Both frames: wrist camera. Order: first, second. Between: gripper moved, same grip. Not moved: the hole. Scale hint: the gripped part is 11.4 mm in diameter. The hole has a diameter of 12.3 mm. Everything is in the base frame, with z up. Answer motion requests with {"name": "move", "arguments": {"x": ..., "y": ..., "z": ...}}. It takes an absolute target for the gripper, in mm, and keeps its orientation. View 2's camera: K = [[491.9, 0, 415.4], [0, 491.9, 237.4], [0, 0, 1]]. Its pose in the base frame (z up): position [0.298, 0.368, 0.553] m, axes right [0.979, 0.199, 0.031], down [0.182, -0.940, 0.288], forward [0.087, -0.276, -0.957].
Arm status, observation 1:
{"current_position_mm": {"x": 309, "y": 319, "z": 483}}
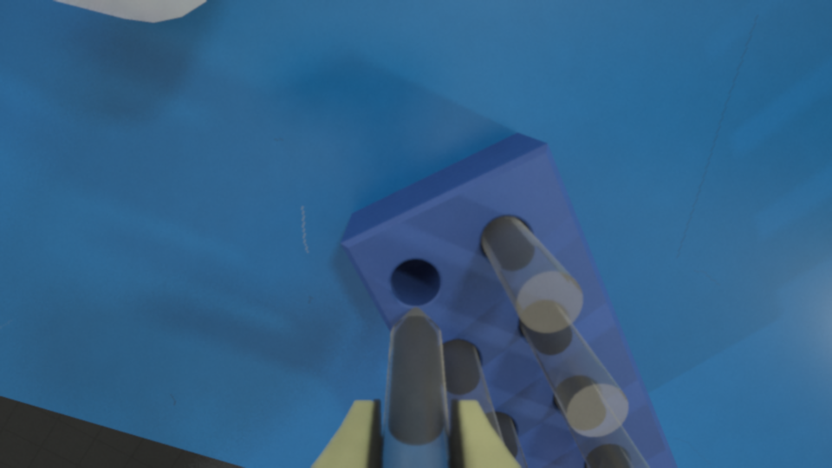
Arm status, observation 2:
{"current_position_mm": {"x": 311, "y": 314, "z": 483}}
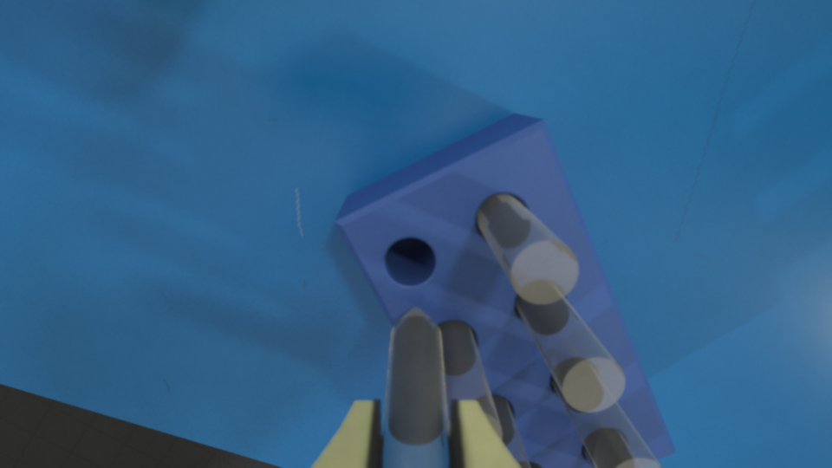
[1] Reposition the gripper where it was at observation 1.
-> {"name": "move", "arguments": {"x": 309, "y": 319, "z": 483}}
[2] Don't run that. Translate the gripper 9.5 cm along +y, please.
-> {"name": "move", "arguments": {"x": 311, "y": 409, "z": 483}}
